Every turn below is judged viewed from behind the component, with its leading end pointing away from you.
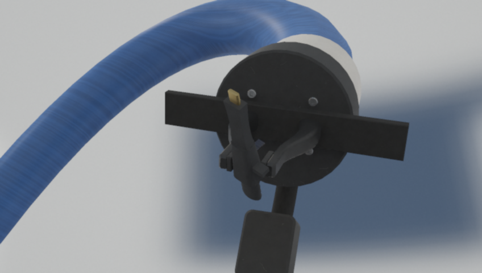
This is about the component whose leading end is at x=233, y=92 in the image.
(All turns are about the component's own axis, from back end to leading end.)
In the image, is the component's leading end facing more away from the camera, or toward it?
Toward
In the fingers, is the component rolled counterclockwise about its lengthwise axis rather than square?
Yes
